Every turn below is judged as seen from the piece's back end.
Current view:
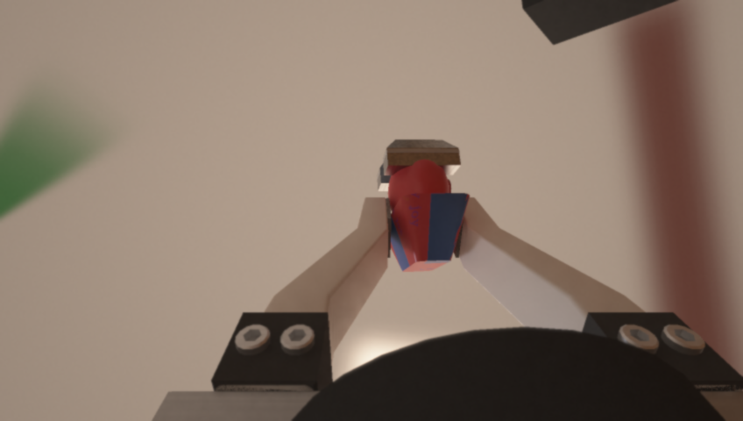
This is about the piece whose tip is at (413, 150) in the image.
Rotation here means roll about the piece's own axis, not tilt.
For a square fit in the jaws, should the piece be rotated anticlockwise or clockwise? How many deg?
7 deg anticlockwise
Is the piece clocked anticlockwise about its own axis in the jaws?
no
